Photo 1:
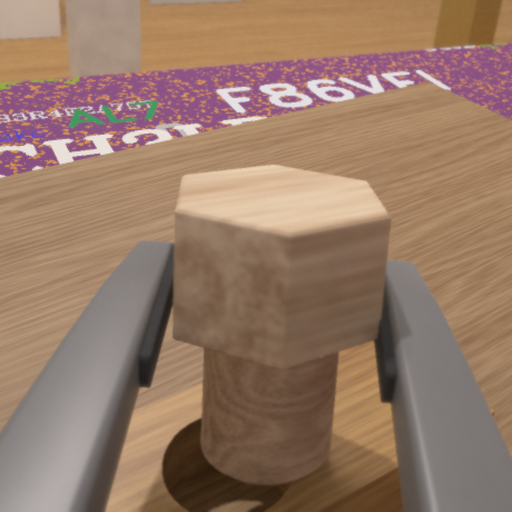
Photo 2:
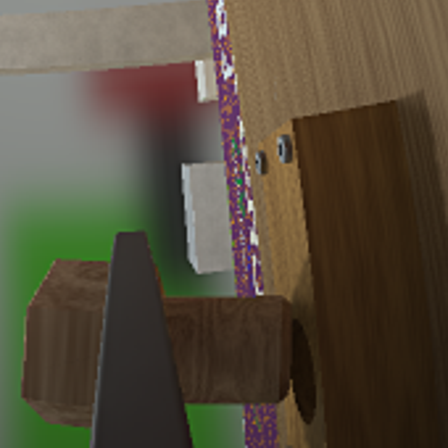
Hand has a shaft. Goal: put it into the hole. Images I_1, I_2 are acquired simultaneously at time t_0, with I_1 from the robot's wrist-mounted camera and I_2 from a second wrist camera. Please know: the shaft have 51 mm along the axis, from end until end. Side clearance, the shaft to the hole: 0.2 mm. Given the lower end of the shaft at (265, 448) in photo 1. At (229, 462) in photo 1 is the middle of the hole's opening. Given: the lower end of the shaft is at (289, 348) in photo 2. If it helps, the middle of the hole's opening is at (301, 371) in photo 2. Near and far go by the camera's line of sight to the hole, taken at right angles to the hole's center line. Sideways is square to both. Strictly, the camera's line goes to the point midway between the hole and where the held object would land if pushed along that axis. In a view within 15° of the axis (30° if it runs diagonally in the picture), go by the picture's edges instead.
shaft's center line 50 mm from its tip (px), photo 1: (280, 201)
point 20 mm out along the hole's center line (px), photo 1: (234, 384)
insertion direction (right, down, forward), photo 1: [-0.11, 0.88, 0.47]
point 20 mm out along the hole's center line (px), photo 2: (206, 386)
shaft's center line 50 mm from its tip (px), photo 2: (55, 342)
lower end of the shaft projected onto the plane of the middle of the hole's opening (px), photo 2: (301, 346)
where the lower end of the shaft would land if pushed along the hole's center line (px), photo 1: (265, 457)

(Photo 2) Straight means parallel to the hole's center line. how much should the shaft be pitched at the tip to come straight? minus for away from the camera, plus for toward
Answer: -9.8°
